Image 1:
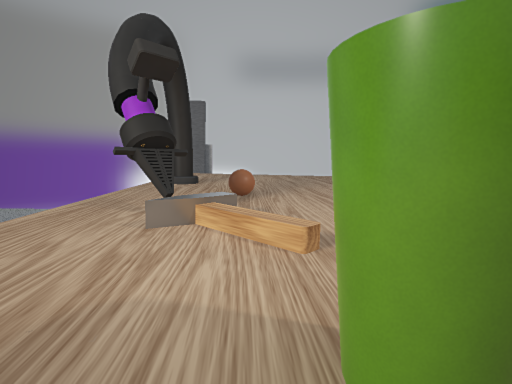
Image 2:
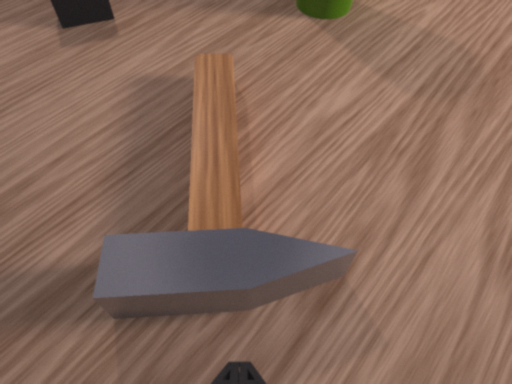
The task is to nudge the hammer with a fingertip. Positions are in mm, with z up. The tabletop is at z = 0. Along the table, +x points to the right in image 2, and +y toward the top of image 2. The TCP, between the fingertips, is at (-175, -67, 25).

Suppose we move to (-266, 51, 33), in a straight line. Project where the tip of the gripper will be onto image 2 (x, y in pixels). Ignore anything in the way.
(76, 136)

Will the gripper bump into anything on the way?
Yes

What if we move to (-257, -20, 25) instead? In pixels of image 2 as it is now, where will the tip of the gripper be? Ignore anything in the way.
(59, 263)

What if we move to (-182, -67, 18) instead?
(222, 380)

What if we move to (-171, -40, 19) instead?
(250, 312)

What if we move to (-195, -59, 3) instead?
(194, 365)
